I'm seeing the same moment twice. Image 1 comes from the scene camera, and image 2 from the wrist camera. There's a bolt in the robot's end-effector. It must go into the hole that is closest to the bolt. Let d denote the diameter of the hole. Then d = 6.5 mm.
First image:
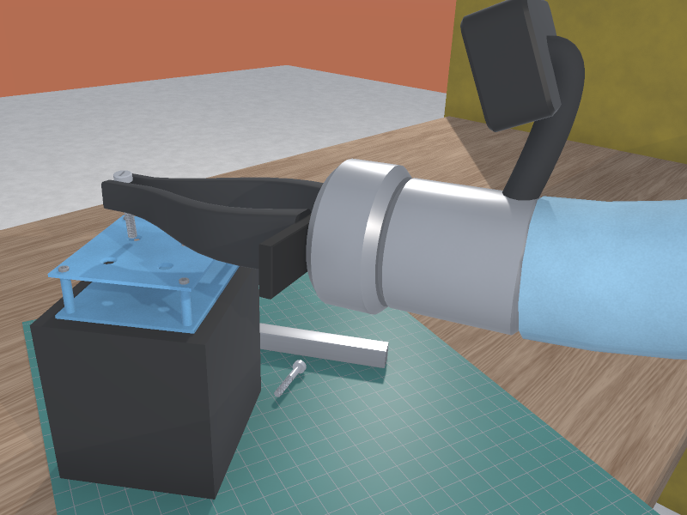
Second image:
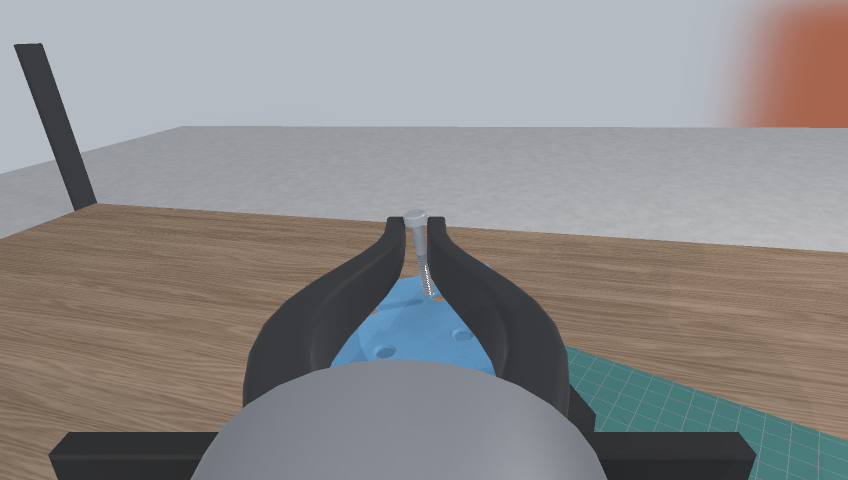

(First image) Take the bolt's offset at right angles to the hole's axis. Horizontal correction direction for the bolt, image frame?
right

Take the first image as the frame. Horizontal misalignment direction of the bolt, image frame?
left

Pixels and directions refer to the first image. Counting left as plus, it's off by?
0.8 mm

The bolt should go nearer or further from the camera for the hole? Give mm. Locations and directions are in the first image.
Further, 4.9 mm.

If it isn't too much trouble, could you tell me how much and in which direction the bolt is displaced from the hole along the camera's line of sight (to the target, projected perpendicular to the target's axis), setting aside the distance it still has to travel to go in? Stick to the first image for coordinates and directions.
4.9 mm toward the camera

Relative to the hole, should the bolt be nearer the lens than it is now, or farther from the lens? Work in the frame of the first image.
Farther

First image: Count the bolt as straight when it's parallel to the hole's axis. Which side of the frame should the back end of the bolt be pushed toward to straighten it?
Right

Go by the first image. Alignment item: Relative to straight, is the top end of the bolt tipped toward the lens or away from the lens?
The top end is tipped 6° toward the lens.

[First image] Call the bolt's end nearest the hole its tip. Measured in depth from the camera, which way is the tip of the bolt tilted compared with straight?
Away from the camera

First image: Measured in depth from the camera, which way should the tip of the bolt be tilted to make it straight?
Toward the camera
